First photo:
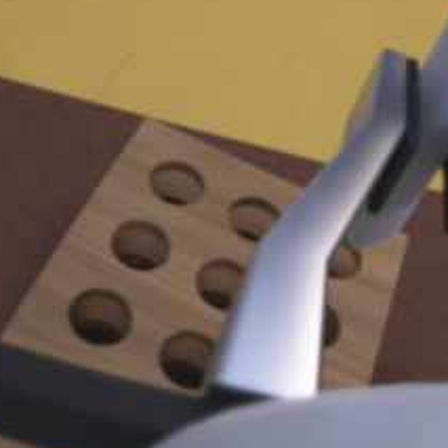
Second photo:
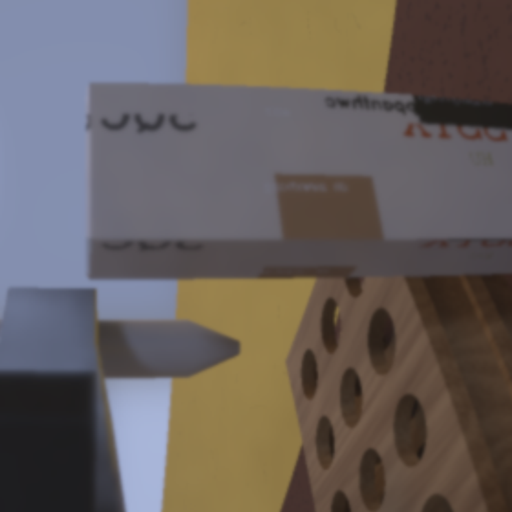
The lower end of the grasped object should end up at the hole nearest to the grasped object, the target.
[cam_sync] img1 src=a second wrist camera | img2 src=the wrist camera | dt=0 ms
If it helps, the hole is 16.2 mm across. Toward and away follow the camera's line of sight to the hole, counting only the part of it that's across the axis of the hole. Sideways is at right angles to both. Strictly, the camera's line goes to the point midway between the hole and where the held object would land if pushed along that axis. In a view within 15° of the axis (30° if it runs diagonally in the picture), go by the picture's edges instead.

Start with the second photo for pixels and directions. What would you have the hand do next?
It's lined up and straight, so slide it straight in.
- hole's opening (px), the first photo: [311, 322]
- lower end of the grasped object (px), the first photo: [354, 244]
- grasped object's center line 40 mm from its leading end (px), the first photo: [426, 126]
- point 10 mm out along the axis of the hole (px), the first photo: [323, 303]
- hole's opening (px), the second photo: [381, 341]
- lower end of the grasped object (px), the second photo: [238, 347]
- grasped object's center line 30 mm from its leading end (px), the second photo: [106, 349]
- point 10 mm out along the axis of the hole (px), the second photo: [343, 343]
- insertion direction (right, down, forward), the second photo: [1.00, 0.00, 0.00]
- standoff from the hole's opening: 35.2 mm
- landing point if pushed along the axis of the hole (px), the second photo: [379, 342]
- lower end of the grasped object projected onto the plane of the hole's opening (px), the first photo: [309, 320]
